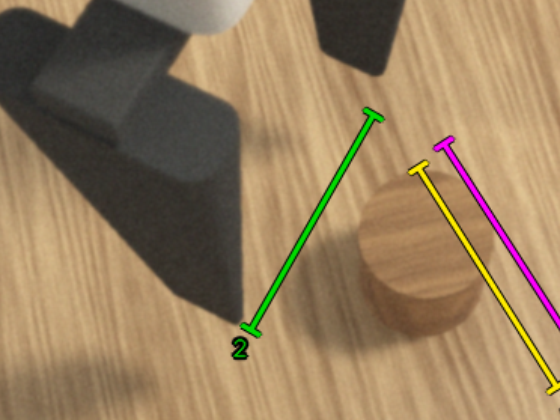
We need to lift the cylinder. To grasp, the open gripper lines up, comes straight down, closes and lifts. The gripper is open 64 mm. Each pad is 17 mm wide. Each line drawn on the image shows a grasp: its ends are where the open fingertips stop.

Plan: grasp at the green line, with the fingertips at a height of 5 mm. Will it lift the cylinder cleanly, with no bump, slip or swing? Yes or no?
No
